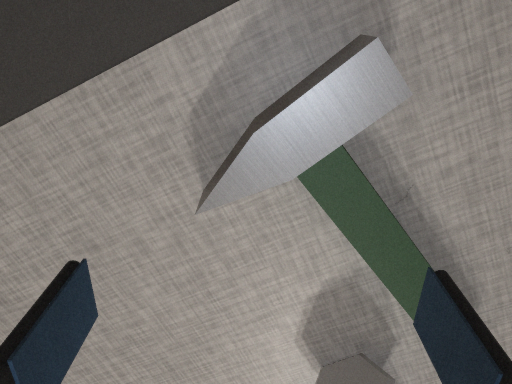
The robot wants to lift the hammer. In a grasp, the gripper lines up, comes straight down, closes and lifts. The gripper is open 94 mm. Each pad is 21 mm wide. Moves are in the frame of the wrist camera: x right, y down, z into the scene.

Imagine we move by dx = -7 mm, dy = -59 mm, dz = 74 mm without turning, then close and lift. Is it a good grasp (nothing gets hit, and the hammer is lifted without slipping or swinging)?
No.

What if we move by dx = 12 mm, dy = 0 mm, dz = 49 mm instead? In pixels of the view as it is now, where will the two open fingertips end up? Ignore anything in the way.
(171, 257) and (395, 263)

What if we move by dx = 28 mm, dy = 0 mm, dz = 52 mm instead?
(211, 256) and (431, 262)
